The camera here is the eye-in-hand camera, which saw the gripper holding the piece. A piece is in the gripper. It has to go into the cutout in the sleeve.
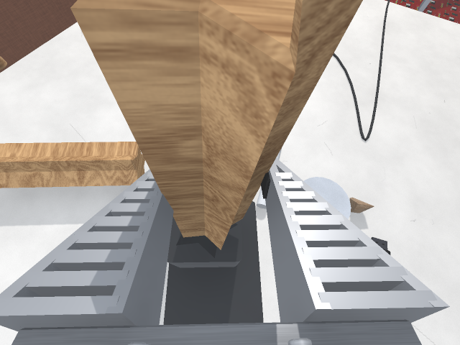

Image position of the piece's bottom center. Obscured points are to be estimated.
[210, 218]

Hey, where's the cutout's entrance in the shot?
[204, 224]

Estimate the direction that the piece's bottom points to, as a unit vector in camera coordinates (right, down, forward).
[-0.09, 0.43, 0.90]

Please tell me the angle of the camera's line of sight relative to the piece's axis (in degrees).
14.8

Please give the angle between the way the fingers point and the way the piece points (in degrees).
70.6

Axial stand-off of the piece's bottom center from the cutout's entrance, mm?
Hard to tell when looking along the axis: roughly 0 to 16 mm. A side view would settle it.

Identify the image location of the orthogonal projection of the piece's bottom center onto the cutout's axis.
[203, 221]

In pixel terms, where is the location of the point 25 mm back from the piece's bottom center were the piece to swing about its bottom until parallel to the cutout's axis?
[209, 208]

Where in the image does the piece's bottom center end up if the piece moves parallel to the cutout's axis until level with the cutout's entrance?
[211, 222]

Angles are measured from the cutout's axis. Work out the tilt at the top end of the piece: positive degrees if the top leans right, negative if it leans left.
+3.2°

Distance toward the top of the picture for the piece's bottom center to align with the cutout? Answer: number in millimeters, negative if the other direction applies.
-1.8
